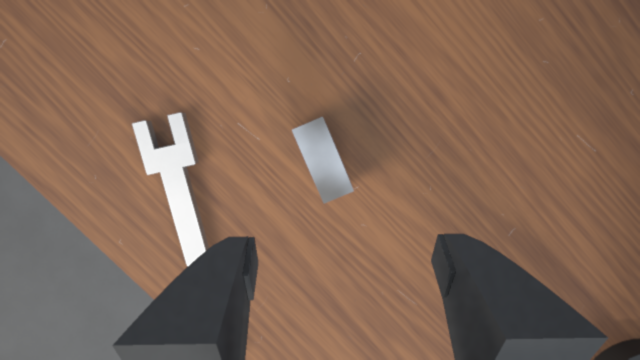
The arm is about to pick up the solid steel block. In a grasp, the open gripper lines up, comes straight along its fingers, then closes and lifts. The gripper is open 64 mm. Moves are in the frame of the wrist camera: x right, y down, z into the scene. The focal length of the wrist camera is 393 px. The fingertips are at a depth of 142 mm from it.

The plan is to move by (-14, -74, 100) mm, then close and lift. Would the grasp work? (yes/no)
no

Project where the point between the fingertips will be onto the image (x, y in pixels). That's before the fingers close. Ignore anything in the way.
(312, 100)

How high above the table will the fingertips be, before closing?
28 mm
